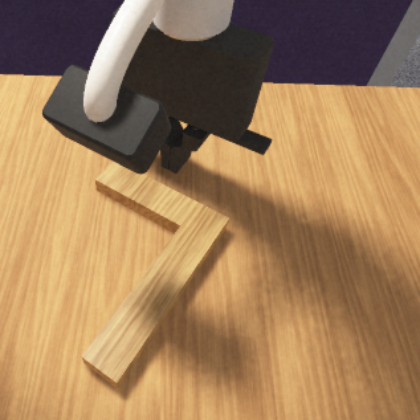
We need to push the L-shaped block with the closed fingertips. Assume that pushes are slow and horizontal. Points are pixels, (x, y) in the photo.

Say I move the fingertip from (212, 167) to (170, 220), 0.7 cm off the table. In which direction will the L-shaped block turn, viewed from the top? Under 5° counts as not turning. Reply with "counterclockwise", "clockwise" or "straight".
straight
